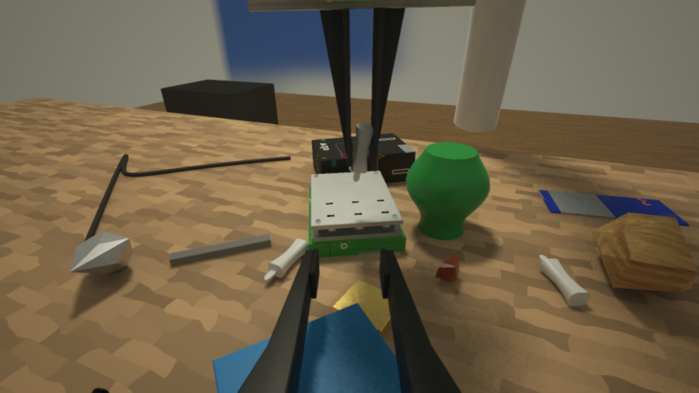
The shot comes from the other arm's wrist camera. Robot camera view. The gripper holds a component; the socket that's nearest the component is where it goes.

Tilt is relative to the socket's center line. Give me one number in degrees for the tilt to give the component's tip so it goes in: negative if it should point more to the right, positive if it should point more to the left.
-9°
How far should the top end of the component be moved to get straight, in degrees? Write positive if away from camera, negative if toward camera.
+7°
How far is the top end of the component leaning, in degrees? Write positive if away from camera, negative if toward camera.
-7°
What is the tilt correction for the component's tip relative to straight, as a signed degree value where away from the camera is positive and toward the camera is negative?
-7°
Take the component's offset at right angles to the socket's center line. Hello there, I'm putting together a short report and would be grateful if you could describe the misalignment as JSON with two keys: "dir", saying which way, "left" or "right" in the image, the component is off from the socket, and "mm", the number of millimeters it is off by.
{"dir": "left", "mm": 2}
